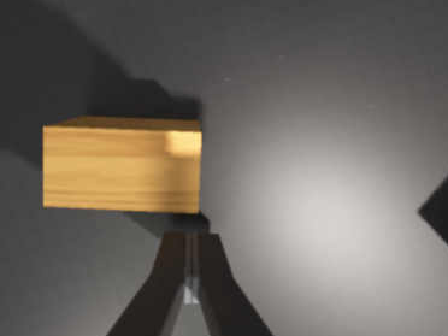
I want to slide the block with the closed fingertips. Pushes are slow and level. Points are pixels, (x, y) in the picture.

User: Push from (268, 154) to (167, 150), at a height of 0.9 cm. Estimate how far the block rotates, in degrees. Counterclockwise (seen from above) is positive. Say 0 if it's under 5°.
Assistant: 0
